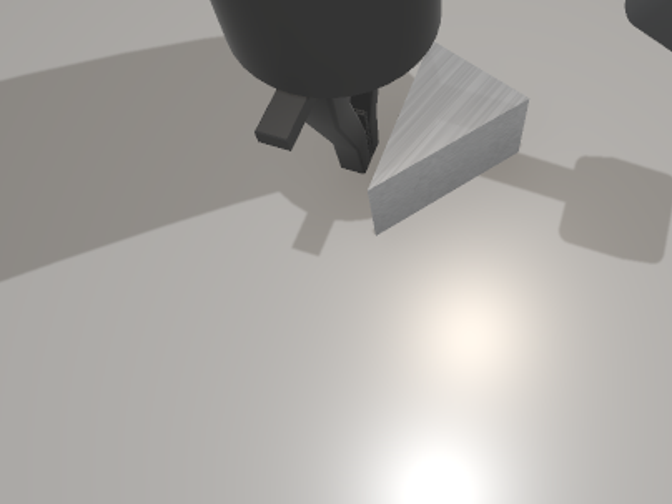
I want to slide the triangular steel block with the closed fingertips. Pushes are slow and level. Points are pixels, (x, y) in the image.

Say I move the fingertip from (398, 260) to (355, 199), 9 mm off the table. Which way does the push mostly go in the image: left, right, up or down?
up

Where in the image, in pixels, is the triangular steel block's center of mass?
(443, 134)

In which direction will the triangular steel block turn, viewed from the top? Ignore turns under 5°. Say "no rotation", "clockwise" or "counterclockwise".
clockwise
